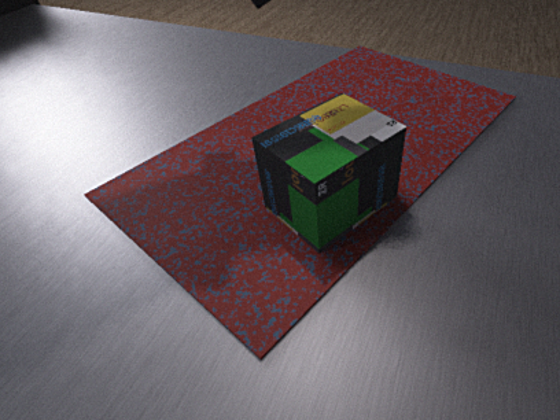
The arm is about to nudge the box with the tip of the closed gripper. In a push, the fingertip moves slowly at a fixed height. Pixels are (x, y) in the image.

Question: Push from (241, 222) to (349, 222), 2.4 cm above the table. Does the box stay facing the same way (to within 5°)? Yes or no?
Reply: No

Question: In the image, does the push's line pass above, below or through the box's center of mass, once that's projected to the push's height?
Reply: Below it

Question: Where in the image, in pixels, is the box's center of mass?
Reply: (331, 169)

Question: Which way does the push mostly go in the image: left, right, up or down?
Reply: right
